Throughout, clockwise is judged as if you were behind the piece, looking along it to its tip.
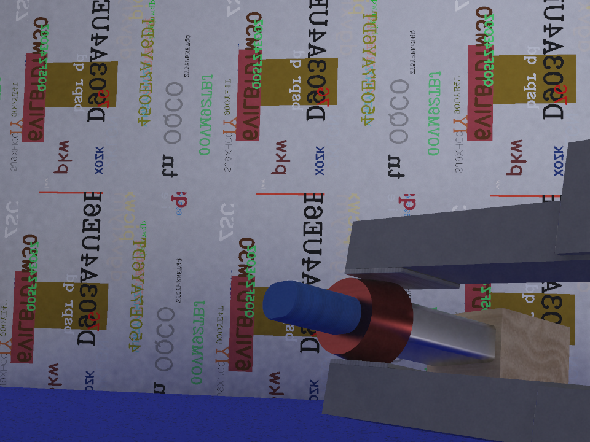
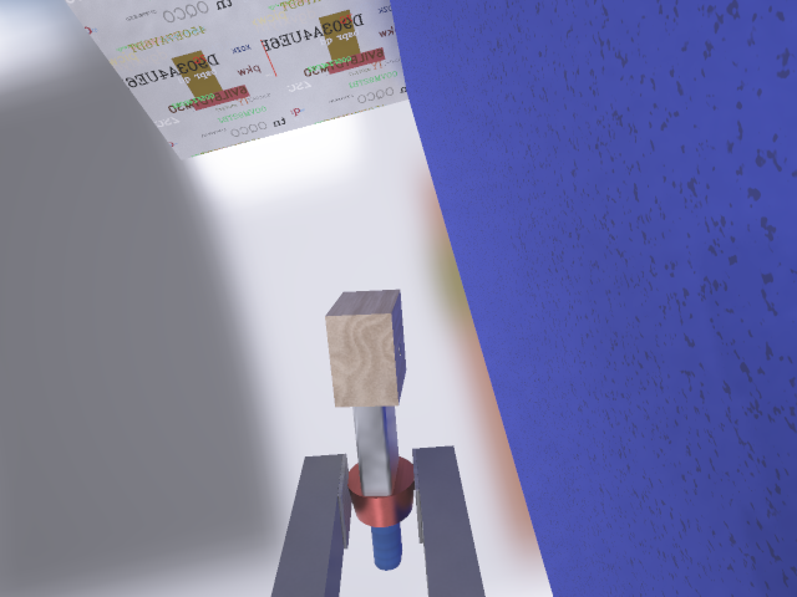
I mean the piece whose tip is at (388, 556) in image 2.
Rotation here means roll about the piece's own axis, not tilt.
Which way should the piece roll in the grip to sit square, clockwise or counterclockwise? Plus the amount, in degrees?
7° counterclockwise
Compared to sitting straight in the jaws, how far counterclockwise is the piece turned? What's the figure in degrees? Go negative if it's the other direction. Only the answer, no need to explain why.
-7
